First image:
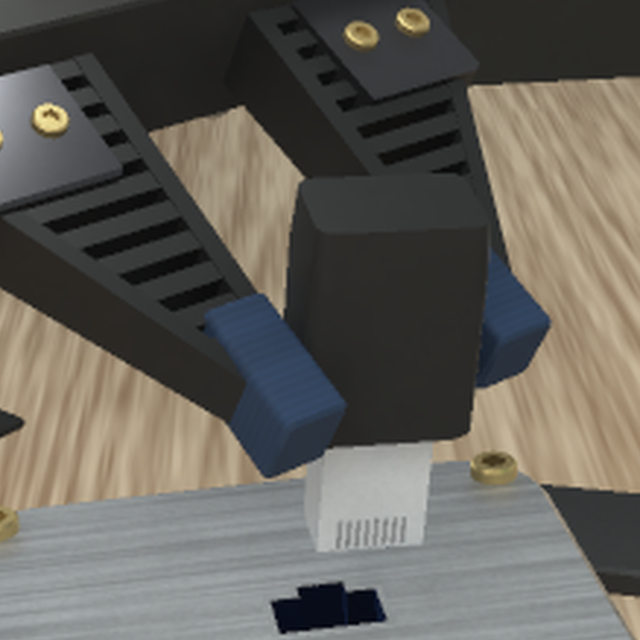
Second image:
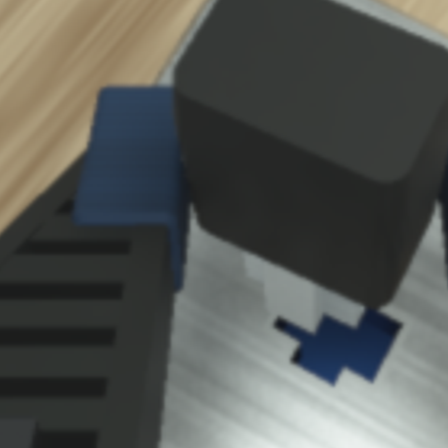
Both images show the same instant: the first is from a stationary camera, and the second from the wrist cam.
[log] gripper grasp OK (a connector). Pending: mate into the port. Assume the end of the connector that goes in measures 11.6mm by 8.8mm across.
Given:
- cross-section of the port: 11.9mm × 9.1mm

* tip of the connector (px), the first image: [362, 530]
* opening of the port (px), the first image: [328, 611]
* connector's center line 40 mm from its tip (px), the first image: [392, 202]
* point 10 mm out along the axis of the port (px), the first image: [324, 528]
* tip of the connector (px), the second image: [315, 273]
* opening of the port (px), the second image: [337, 325]
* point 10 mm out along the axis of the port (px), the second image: [338, 313]
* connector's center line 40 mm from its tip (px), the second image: [315, 70]
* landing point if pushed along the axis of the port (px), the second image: [317, 288]
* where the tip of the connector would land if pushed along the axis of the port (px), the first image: [366, 618]
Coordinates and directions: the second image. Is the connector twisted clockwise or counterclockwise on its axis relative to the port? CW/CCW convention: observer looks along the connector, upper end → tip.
counterclockwise
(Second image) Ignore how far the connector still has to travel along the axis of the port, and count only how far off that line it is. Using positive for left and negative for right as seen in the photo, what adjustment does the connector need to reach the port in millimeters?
-2.2 mm
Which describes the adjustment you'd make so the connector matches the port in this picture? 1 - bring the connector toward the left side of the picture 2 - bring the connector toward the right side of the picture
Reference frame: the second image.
2
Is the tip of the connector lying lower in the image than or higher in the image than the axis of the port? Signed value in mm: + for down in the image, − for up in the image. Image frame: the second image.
-3.8
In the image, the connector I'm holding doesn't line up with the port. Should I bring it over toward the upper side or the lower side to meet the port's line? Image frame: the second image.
lower
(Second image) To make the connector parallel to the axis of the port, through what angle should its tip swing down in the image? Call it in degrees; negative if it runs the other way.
-11
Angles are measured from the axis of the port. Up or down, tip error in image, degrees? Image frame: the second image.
Down 11°
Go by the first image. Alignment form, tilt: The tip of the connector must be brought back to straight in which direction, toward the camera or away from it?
The tip must be brought back 9° toward the camera.
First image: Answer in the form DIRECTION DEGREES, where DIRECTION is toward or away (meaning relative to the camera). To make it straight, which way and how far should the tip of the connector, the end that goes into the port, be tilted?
toward 9
